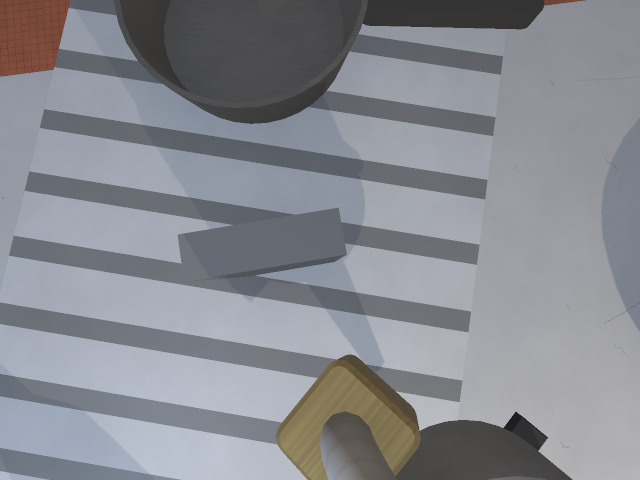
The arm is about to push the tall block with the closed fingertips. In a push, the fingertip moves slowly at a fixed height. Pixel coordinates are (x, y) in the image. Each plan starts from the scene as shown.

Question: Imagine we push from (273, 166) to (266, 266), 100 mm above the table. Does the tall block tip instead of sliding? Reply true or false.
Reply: true

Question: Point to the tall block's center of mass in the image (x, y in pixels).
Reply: (279, 252)

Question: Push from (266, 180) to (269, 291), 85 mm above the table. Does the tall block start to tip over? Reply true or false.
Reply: true
